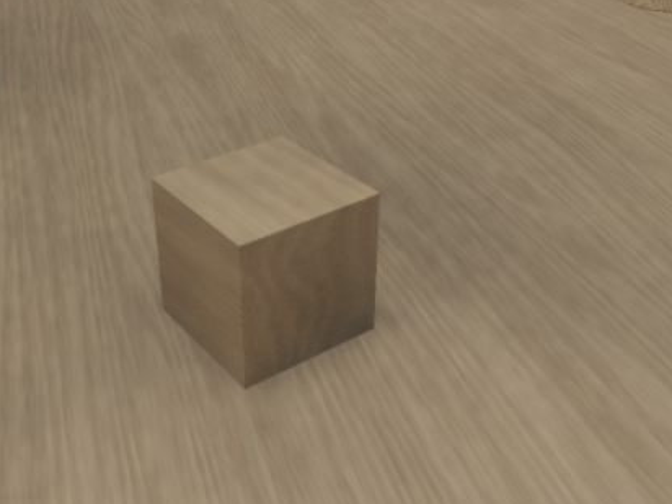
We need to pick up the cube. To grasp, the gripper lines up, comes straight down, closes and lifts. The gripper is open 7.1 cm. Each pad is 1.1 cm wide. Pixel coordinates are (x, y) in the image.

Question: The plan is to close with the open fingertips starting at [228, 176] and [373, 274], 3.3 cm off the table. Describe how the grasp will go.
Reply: It's held firmly, and lifts cleanly.
